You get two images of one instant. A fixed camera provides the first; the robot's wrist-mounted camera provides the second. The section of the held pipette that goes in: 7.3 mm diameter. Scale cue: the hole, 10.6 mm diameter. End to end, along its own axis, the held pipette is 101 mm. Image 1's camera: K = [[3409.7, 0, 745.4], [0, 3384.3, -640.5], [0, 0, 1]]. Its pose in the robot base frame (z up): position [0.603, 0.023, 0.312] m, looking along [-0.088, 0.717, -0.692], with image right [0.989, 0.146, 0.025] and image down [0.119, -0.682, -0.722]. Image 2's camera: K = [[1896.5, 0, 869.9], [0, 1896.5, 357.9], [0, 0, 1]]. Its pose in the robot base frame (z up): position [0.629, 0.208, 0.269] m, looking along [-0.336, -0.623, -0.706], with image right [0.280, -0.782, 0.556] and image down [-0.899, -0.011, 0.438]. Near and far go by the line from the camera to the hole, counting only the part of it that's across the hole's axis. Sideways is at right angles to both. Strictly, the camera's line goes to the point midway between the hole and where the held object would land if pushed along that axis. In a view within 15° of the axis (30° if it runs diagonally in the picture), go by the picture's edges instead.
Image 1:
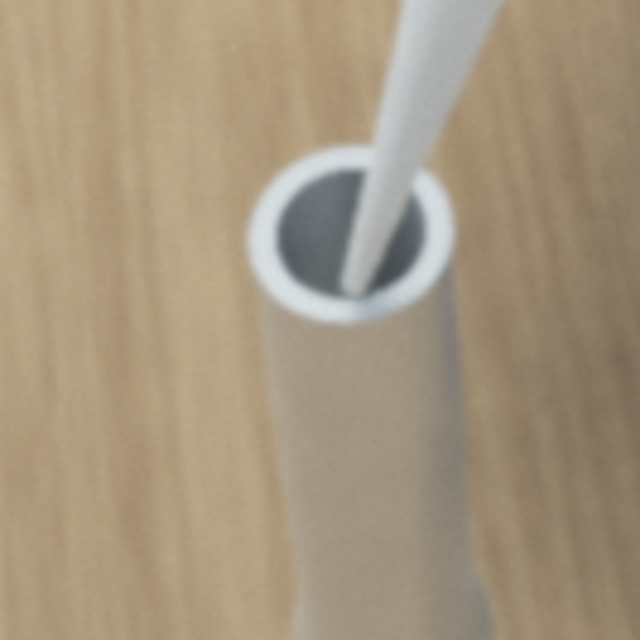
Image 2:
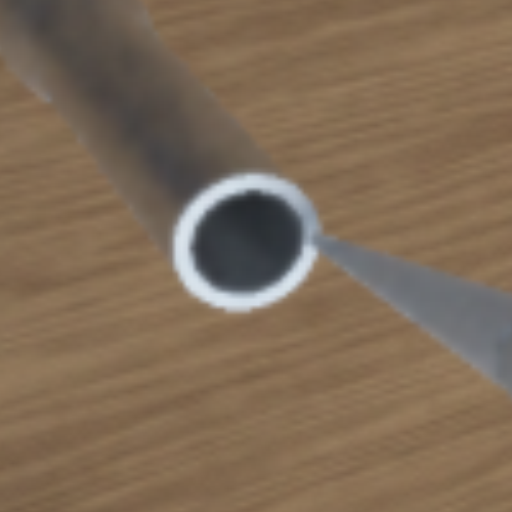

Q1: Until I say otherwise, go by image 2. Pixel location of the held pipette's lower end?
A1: (317, 240)
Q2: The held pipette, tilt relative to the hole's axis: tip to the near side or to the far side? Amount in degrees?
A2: far side, 11°
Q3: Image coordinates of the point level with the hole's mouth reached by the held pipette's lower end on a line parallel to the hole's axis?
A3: (308, 230)
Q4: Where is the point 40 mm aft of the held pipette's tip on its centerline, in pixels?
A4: (494, 330)
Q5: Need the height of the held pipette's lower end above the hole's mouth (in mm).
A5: 2.4 mm
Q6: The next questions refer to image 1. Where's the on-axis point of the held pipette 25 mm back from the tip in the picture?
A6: (426, 75)
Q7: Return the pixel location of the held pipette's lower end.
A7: (353, 287)
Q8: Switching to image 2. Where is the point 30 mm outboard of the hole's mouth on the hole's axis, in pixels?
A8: (367, 388)
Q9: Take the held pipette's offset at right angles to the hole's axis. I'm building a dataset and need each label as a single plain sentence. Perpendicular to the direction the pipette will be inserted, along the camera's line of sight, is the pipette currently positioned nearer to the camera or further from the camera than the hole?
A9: It is positioned further from the camera.
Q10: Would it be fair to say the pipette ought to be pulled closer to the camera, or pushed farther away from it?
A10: pulled
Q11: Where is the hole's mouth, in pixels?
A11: (248, 243)
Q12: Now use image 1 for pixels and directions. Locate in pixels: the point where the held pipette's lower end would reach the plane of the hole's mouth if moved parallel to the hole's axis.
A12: (355, 306)
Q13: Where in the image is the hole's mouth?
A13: (351, 232)
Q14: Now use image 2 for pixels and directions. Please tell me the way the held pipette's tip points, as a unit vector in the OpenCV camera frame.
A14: [-0.57, -0.22, 0.79]
